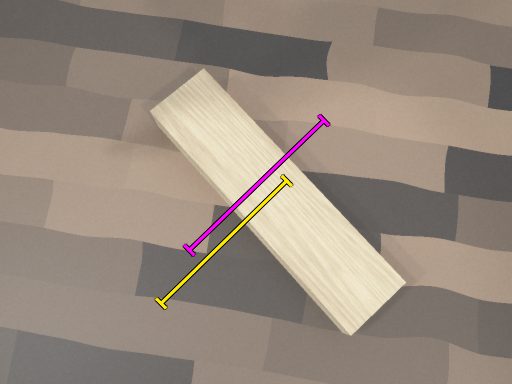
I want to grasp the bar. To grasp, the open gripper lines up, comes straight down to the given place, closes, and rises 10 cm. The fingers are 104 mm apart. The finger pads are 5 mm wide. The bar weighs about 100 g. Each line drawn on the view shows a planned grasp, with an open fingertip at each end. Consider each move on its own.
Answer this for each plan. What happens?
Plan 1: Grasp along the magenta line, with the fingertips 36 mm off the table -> The fingers miss it, and close on air.
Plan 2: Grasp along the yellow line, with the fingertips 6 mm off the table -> A finger hits the bar on the way in.
